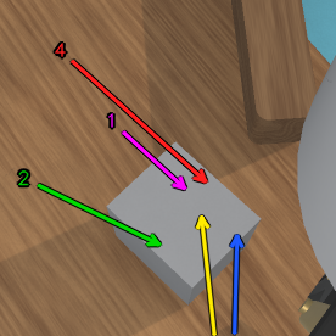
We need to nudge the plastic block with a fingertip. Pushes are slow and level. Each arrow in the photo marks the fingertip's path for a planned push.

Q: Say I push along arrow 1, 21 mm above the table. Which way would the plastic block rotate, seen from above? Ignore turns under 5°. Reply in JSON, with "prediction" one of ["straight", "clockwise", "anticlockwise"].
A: {"prediction": "clockwise"}
